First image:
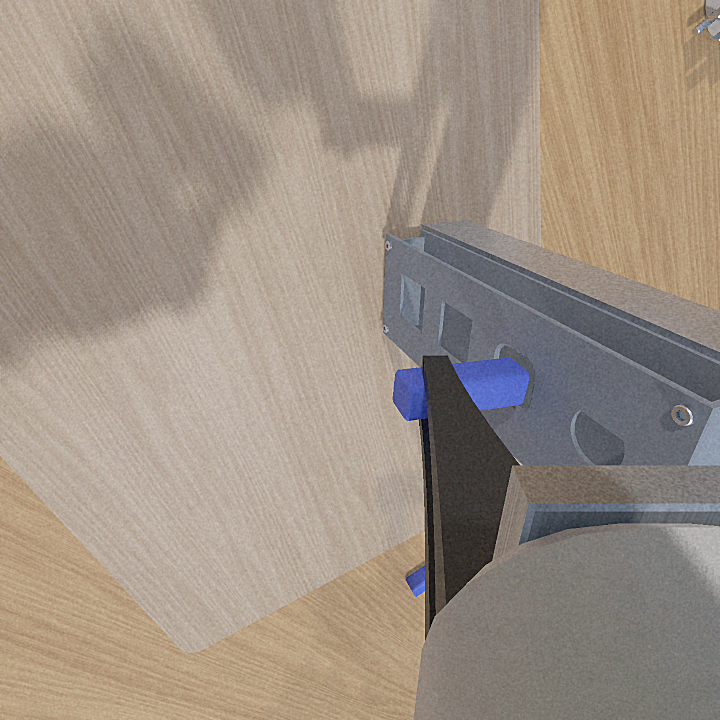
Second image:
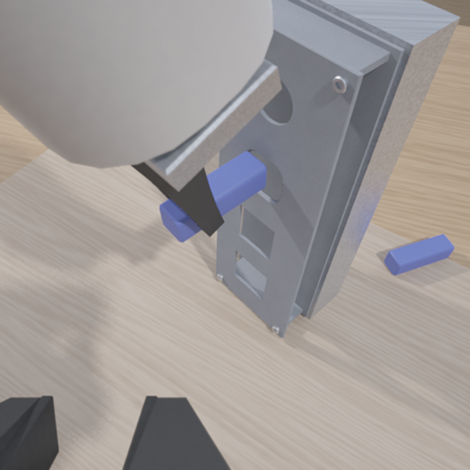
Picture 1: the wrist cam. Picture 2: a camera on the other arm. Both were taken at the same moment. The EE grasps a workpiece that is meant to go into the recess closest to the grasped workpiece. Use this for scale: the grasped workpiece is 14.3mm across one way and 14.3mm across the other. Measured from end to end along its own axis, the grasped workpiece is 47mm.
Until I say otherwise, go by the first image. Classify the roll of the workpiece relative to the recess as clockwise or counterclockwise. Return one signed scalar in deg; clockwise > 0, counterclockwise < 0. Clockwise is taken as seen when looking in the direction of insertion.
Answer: 0
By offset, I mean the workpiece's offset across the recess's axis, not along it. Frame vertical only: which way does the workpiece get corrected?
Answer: Toward the top
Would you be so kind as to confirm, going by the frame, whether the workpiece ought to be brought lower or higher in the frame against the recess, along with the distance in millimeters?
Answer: Higher, 1.6 mm
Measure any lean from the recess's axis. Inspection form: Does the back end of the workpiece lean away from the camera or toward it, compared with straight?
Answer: The back end leans 2° away from the camera.
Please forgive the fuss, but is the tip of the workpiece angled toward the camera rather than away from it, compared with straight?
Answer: Yes
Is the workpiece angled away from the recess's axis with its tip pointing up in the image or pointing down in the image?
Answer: down
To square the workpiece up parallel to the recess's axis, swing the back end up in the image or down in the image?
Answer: down
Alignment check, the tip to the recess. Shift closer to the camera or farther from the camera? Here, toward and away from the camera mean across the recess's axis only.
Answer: farther
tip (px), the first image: (516, 380)
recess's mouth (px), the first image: (511, 377)
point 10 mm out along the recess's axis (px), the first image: (490, 382)
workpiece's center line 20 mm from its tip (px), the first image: (469, 386)
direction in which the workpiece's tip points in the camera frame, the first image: [0.95, -0.09, 0.29]
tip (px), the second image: (256, 168)
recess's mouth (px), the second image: (262, 177)
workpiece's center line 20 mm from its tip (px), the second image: (221, 191)
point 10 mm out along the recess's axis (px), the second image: (246, 187)
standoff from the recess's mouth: 0.23 cm
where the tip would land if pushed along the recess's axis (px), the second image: (260, 166)
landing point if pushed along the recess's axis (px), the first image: (521, 379)
